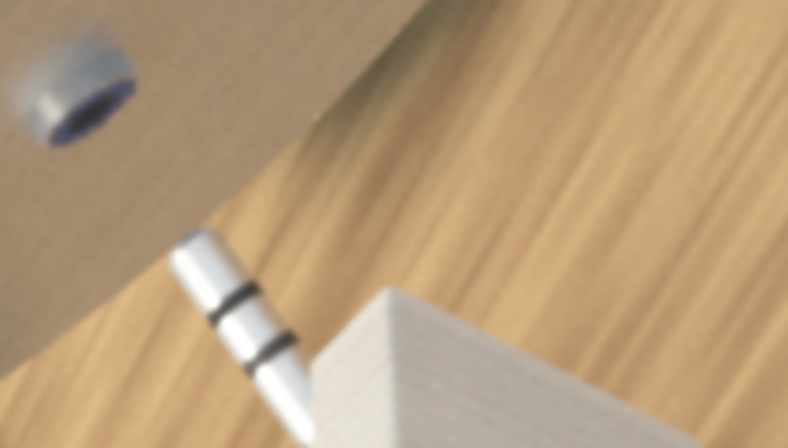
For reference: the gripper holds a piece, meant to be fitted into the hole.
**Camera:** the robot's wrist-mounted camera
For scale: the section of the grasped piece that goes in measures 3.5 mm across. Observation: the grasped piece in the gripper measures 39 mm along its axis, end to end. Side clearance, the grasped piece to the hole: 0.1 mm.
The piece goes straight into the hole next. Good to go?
Yes. It's lined up and straight, so guide it straight in.
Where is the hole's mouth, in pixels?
[93, 112]
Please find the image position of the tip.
[188, 240]
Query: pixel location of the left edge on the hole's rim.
[67, 132]
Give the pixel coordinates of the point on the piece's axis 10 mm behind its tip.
[291, 381]
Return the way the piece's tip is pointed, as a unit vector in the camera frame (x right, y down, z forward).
[-0.61, -0.73, 0.32]
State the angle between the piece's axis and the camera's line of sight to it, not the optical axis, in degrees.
77 deg
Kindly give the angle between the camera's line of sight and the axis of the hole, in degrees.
73 deg
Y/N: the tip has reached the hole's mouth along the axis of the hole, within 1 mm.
no
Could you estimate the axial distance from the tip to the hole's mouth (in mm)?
9.6 mm
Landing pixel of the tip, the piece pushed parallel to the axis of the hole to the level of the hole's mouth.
[92, 112]
